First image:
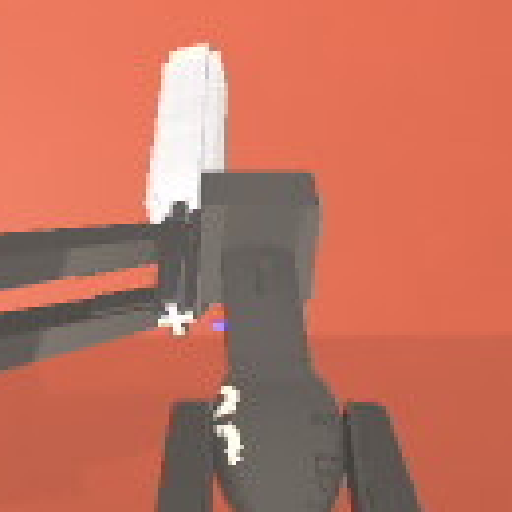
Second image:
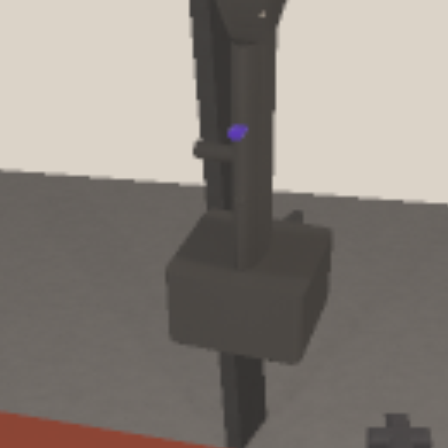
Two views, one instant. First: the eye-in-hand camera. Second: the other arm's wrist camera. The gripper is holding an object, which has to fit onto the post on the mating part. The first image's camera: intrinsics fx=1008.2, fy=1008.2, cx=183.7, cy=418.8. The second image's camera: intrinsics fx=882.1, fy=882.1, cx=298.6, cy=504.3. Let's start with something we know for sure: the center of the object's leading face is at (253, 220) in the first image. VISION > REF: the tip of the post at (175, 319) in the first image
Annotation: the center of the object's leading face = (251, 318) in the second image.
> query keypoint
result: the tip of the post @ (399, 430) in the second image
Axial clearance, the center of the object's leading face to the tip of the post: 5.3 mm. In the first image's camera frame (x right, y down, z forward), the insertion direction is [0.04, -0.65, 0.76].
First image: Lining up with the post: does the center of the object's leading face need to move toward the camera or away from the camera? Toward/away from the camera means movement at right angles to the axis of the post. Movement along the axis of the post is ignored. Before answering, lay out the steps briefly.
The first image: leading end at (253, 220), post at (175, 319)
The second image: leading end at (251, 318), post at (399, 430)
Let g be the gap along the axis, d the offset away from the first image's camera, and s the offset to the right in the first image
s ≈ 15.6 mm
In the first image it looks -20.7 mm out along the axis: 0.58 g + 0.82 d - 0.05 s = -20.7
In the second image it looks 16.2 mm out along the axis: 0.74 g - 0.06 d + 0.67 s = 16.2
Solving: g = 5.5 mm, d = -28.2 mm
=> away

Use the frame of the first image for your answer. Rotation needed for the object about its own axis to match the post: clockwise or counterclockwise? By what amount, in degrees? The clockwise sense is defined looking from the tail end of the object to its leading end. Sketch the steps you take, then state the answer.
Across its leading end, its midline runs from (198, 220) to (309, 221)
Matched to the post, that would run from (200, 231) to (308, 209)
So it's rolled about 14° clockwise
=> counterclockwise, 14 degrees

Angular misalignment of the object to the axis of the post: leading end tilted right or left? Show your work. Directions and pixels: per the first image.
Leading end at (253, 220)
50 mm back along its center line: (271, 386)
If it were straight, that would be at (257, 377)
The difference has a component of 14.3 px right
At about 6.22 px/mm, that's 14.3 / 6.22 = 2.3 mm
Its tail end leans asin(2.3 / 50) = 3° that way, so its leading end points left
=> left

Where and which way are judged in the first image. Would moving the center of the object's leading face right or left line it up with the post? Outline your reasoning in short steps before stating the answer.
Leading end at (253, 220), post at (175, 319)
Gap along the axis ≈ 5.3 mm
Pushed straight on, it lands at (253, 207)
Its miss has a component of 74.0 px right
Scale that way ≈ 4.74 px/mm
Offset = 74.0 / 4.74 = 15.6 mm
=> left

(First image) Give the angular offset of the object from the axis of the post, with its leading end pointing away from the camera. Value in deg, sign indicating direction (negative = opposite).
-2

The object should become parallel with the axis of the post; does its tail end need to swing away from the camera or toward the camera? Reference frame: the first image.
toward
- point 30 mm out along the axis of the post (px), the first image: (168, 407)
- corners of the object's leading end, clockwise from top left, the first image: (199, 170), (314, 171), (304, 267), (197, 266)
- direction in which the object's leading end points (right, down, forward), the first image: [0.00, -0.68, 0.73]
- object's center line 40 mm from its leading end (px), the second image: (254, 66)
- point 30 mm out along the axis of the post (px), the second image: (418, 260)
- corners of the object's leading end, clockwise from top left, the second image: (209, 274), (329, 295), (298, 367), (166, 342)
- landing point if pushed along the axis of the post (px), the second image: (252, 344)
